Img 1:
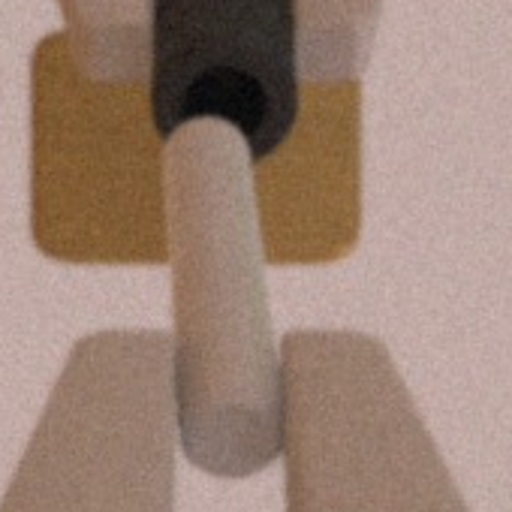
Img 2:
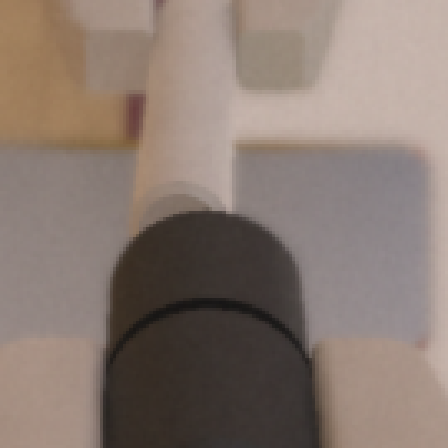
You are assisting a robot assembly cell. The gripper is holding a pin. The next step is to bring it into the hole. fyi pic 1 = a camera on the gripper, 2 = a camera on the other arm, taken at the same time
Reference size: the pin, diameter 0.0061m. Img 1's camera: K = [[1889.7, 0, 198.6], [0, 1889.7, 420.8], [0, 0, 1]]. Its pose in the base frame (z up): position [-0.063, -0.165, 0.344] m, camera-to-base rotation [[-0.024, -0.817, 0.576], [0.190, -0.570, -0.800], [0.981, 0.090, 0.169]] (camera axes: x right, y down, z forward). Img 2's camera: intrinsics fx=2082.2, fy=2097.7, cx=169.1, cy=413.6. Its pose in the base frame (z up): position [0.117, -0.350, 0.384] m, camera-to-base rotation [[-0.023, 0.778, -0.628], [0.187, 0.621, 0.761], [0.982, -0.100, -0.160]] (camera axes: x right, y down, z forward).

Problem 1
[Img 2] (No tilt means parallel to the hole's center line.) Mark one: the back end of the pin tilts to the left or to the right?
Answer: right
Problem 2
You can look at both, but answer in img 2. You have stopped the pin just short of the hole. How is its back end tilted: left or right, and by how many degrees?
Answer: Right, 2°
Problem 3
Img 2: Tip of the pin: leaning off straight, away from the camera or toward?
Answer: Toward
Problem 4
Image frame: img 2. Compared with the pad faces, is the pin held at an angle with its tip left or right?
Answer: left
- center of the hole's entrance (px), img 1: (224,105)
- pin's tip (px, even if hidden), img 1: (205,153)
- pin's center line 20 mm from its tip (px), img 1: (219,293)
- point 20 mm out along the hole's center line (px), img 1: (228,248)
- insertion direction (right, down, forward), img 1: [0.00, -0.60, 0.80]
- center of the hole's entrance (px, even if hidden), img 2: (205,293)
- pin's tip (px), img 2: (179,232)
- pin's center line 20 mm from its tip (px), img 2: (189,105)
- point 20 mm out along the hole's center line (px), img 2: (201,137)
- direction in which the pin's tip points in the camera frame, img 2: [-0.04, 0.50, -0.86]
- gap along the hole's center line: 6.9 mm
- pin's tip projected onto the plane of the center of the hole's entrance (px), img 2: (180,290)
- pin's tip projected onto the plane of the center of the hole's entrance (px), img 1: (205,108)
